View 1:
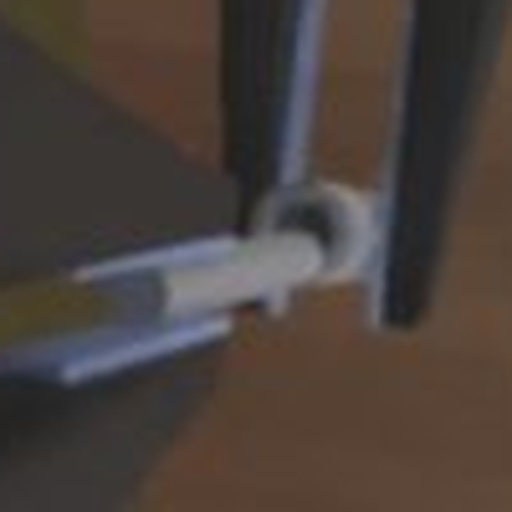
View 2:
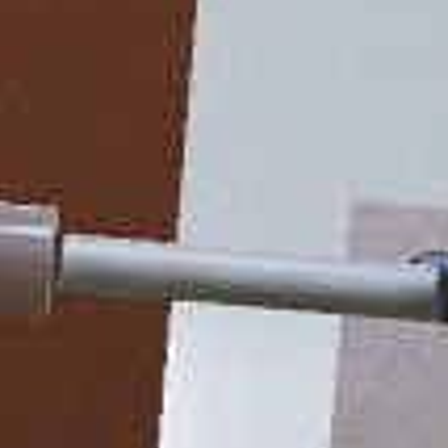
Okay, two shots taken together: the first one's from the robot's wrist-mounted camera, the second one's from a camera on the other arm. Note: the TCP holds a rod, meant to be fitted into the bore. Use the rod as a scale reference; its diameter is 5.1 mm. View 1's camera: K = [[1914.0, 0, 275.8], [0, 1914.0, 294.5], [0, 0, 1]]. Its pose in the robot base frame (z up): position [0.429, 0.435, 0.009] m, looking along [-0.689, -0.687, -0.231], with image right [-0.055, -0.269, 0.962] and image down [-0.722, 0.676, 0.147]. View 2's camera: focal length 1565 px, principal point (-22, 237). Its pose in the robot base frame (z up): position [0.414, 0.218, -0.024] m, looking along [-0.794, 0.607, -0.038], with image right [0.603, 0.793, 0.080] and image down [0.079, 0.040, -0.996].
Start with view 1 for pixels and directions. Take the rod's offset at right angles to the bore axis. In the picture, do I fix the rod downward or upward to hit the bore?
Fix it upward in the picture.
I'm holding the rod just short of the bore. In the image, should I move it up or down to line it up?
up
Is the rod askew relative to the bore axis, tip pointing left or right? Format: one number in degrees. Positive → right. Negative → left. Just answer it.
1.3
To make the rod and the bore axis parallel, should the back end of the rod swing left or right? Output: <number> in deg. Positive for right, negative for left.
1.3
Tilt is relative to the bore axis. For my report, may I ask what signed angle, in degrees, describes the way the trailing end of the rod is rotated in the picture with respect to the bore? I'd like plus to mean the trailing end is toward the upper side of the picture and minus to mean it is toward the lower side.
-2.7°
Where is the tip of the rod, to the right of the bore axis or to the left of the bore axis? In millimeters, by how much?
left, 0.3 mm
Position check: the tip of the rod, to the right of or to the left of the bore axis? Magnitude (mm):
left, 0.3 mm
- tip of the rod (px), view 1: (295, 258)
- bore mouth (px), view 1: (300, 233)
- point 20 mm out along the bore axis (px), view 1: (250, 230)
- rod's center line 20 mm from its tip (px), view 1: (238, 270)
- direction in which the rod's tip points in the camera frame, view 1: [0.25, -0.07, 0.97]
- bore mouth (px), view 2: (51, 263)
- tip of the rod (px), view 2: (61, 262)
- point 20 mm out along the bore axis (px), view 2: (281, 279)
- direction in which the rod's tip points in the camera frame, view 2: [-1.00, -0.08, 0.03]
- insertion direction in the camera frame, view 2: [-0.99, -0.07, 0.08]
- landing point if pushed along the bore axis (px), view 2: (52, 261)
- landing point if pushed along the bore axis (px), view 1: (297, 258)
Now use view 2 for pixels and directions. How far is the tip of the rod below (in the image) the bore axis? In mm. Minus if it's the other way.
-0.1
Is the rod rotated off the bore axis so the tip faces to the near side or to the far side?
near side
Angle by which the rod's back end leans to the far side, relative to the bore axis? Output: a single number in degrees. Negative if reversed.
2.9
